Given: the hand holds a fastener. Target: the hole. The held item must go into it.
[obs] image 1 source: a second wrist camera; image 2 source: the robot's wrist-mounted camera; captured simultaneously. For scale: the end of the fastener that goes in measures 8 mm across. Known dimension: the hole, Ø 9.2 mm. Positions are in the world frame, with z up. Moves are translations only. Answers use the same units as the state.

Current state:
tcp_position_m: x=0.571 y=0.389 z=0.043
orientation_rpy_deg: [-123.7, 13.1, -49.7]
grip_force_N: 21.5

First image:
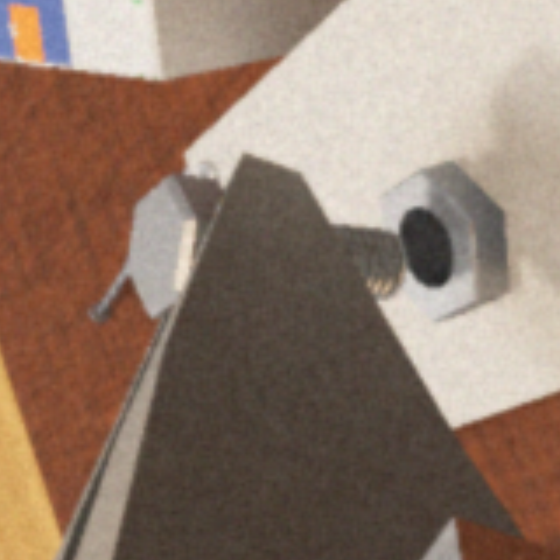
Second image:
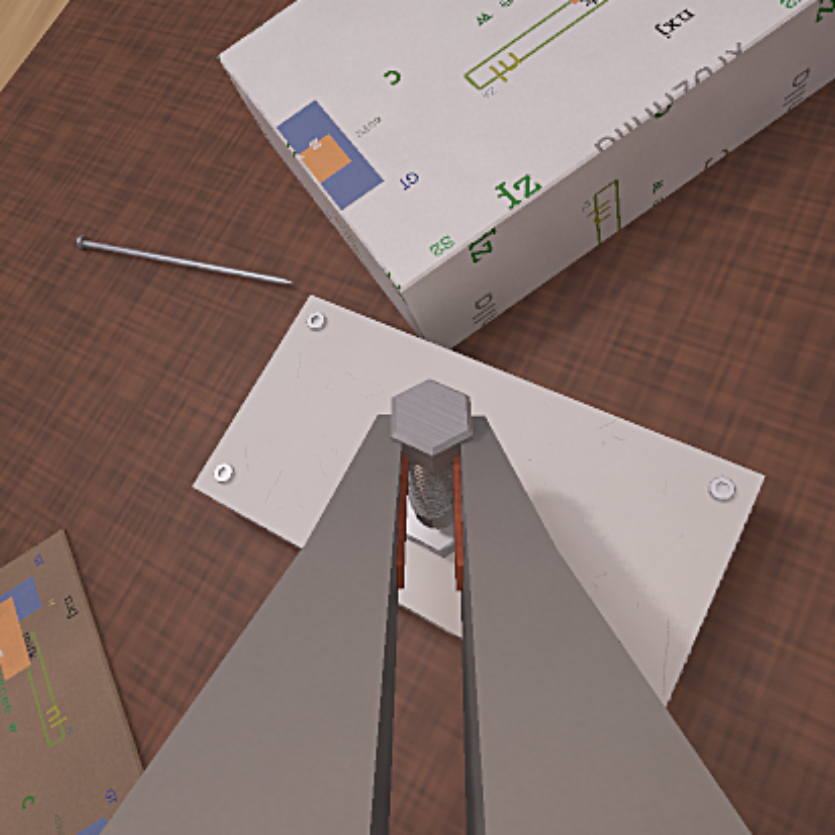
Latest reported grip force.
21.5 N

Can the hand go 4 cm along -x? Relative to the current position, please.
x=-0.040 y=0.000 z=0.000
